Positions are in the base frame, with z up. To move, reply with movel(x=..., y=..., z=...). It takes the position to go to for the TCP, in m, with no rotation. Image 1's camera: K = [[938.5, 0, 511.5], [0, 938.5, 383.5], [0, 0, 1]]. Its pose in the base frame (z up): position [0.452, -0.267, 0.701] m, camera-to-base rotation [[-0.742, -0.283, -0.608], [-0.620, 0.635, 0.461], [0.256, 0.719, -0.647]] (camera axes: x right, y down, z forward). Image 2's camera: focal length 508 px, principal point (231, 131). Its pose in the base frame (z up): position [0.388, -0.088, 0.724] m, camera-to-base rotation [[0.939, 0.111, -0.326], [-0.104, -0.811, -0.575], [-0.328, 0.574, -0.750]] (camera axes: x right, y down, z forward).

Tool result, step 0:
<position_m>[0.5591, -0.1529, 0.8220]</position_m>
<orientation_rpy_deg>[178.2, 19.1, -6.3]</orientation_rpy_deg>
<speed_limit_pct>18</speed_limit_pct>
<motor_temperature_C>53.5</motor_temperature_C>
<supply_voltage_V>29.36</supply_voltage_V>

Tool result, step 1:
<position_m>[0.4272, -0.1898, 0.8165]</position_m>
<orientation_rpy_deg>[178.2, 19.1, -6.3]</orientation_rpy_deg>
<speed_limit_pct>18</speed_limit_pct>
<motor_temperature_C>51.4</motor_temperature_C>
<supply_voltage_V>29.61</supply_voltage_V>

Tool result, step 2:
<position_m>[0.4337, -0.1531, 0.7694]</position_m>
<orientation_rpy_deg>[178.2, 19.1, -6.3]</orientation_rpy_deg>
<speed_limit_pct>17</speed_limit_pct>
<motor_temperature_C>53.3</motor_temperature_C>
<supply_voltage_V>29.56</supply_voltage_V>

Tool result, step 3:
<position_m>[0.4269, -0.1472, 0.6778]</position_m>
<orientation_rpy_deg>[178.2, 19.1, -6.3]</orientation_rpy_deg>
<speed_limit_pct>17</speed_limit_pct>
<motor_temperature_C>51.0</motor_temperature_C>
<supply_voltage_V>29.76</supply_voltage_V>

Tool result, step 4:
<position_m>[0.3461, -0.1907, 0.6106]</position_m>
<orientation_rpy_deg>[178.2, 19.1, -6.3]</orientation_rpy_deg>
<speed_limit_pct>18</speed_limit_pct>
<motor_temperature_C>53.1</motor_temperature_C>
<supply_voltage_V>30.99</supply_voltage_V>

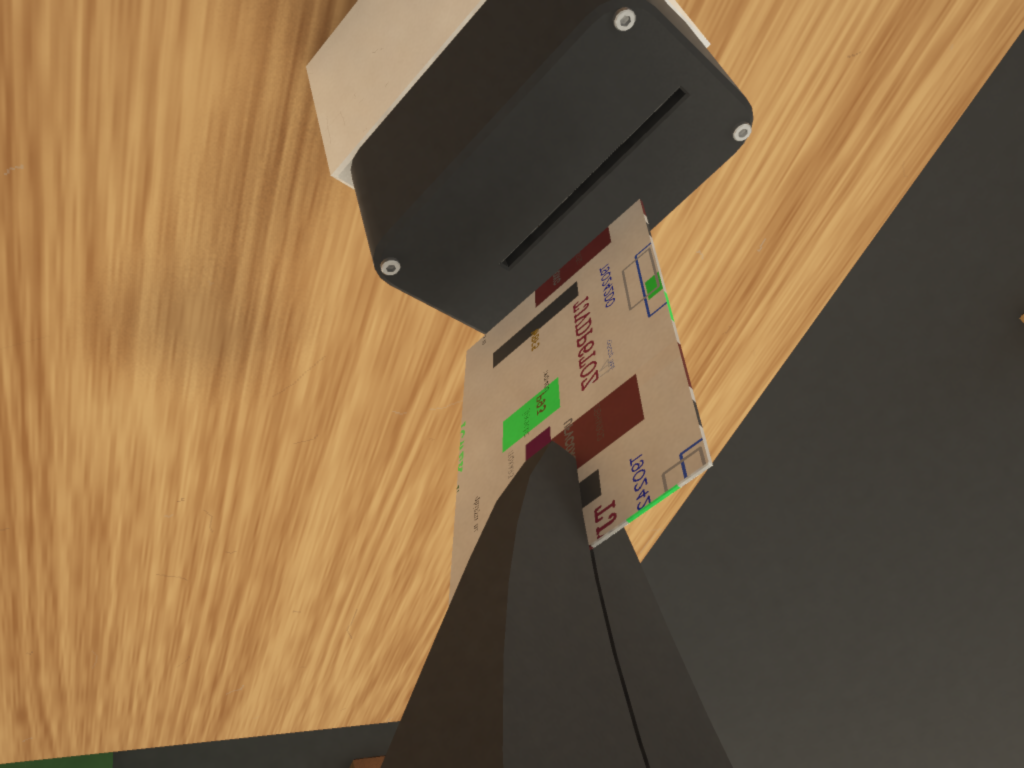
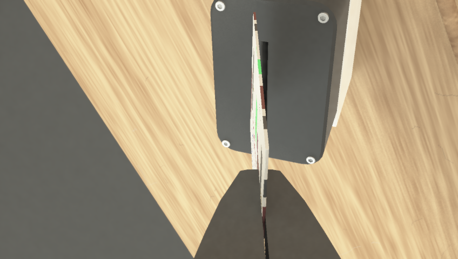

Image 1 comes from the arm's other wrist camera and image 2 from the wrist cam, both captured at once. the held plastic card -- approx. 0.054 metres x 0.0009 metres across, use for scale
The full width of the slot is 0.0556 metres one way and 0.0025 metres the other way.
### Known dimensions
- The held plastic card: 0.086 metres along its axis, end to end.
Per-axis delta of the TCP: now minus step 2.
[-0.0876, -0.0376, -0.1588]
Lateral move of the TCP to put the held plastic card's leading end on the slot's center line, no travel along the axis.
movel(x=0.3460, y=-0.2100, z=0.6106)
